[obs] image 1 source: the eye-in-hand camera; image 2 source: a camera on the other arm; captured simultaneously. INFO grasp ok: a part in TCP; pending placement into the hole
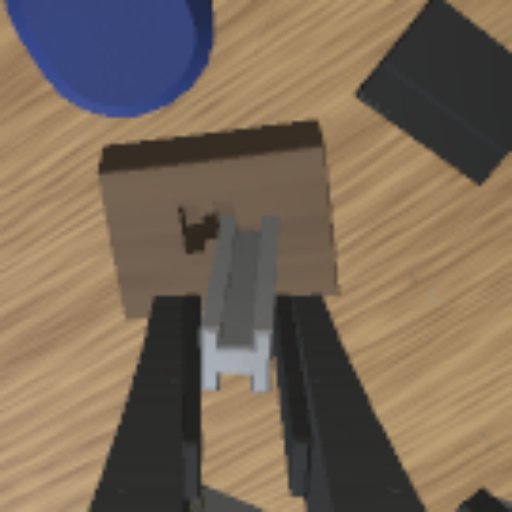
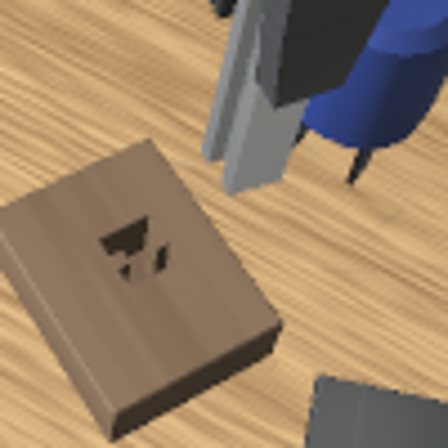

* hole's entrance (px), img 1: [209, 227]
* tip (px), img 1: [249, 240]
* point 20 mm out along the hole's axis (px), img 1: [210, 282]
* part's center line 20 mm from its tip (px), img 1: [243, 296]
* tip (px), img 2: [240, 168]
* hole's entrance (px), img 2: [139, 250]
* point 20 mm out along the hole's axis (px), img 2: [149, 182]
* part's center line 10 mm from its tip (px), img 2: [254, 120]
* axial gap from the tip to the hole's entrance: 26.2 mm
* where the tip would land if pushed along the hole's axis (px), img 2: [216, 257]
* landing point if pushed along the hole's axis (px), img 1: [242, 171]
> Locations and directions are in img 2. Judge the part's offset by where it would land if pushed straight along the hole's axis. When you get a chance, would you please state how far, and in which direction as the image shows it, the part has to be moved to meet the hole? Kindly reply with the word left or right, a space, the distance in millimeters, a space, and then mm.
left 12.4 mm
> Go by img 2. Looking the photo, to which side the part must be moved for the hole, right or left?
Left
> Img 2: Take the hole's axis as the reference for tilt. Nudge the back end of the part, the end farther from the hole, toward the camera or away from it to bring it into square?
Toward the camera
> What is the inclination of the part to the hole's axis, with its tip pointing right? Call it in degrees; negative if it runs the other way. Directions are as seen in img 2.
-1
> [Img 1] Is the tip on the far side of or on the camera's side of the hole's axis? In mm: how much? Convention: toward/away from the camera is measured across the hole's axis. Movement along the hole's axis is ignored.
10.6 mm to the camera's side
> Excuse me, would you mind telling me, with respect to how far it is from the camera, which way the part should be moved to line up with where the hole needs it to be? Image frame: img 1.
Farther from the camera
